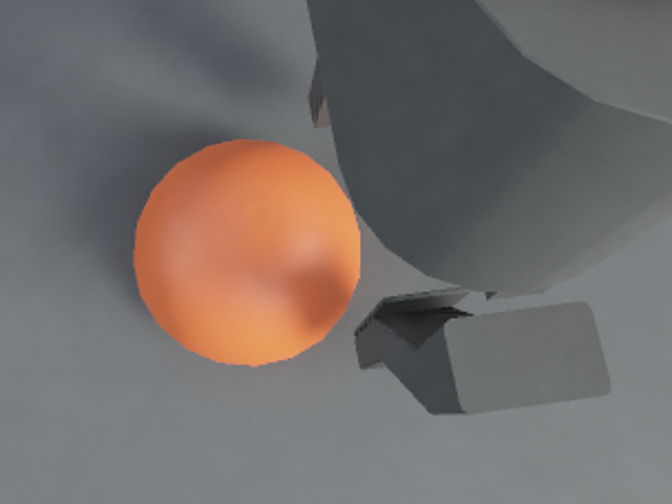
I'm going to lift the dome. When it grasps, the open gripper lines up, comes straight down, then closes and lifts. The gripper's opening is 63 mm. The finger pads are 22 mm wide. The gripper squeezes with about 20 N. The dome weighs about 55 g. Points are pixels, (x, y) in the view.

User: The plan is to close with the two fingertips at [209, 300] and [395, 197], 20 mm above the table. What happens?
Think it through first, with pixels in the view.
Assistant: Way in: a finger hits the dome at [189, 261].
Answer: A finger hits the dome on the way in.
